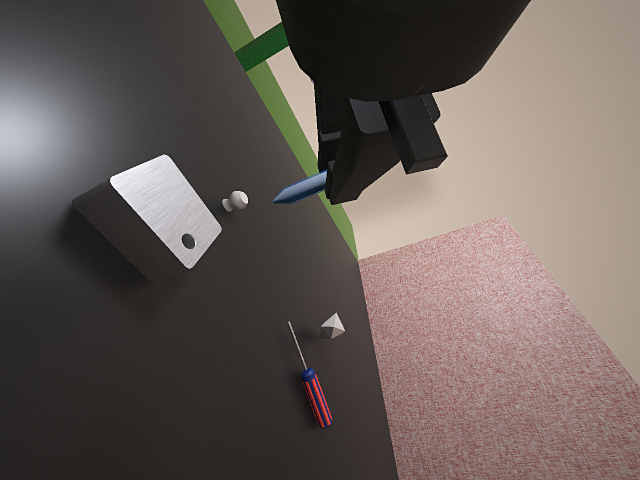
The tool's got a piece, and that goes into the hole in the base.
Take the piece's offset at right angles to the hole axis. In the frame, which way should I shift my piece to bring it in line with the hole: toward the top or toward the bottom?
bottom
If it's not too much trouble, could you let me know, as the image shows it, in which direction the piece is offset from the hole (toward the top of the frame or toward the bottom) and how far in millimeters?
Toward the top of the frame, 2.8 mm
